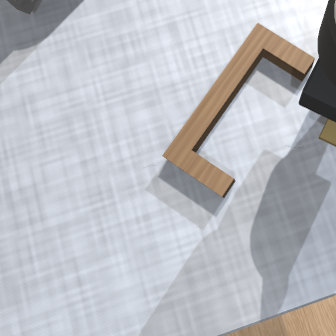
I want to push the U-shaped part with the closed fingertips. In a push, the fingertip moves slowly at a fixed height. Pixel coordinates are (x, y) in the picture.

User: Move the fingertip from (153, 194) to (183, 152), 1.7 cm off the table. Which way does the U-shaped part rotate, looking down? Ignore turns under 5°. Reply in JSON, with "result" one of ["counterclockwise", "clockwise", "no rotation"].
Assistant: {"result": "no rotation"}
